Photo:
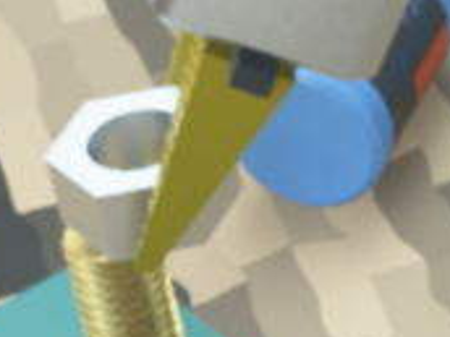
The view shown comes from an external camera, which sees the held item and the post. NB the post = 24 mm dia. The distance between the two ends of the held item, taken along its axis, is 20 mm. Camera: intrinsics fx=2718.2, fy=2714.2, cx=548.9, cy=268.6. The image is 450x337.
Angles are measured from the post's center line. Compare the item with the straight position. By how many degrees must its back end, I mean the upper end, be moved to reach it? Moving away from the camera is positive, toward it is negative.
+2°

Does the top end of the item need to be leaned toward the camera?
No
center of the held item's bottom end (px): [153, 206]
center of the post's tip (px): [109, 230]
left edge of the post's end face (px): [65, 240]
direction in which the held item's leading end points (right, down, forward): [0.09, 0.77, 0.64]
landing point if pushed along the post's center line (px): [157, 226]
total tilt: 2°
